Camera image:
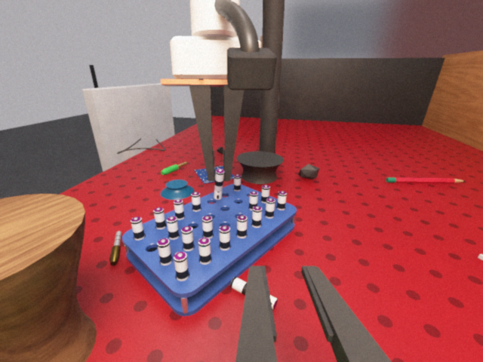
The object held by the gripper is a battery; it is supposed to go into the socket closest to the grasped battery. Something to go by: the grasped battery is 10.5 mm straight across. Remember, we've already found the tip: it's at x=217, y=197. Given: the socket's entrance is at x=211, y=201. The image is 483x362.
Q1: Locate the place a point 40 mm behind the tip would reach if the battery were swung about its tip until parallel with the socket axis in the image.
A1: x=216, y=169
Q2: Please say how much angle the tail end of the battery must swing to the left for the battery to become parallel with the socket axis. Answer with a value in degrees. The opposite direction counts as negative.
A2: 4.9
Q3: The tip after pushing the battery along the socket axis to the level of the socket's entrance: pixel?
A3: x=217, y=201
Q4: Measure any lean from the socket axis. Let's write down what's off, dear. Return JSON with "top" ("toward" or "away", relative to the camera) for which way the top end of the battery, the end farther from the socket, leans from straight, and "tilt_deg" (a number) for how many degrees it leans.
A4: {"top": "toward", "tilt_deg": 13.8}
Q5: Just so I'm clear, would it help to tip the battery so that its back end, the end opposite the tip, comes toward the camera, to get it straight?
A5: No
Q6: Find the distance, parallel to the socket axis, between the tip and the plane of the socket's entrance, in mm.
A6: 6 mm
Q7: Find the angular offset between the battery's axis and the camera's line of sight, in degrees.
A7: 47.8°
